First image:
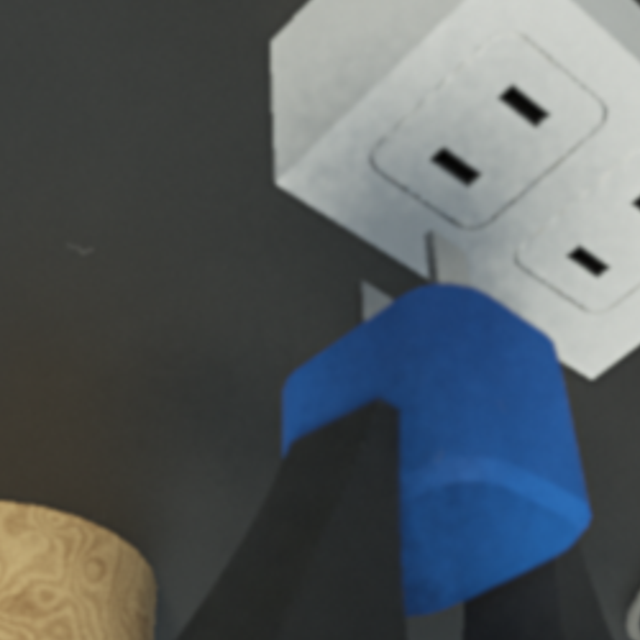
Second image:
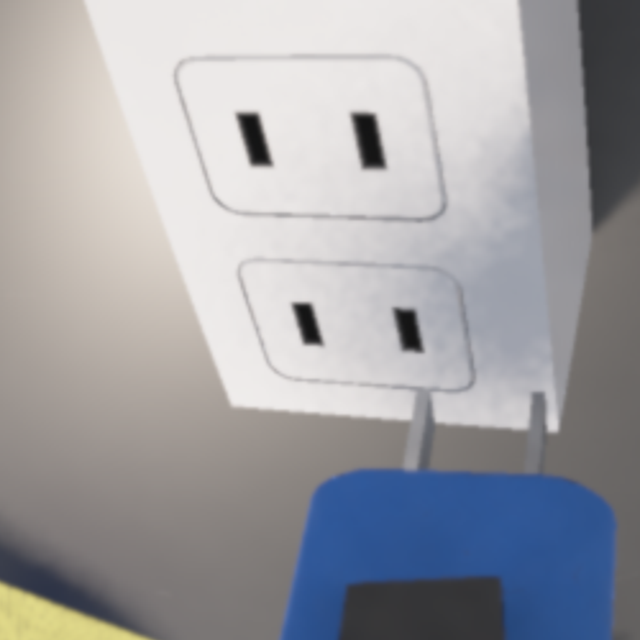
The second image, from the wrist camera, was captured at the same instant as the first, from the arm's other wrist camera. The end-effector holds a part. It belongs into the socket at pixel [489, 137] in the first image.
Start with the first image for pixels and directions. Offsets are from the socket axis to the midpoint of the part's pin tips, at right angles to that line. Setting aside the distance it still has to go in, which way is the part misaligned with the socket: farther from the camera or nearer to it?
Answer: Farther
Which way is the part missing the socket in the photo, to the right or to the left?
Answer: It's missing it to the left.
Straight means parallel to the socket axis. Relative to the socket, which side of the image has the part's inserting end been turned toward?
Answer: Right
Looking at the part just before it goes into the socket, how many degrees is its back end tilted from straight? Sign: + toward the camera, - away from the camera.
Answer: -3°
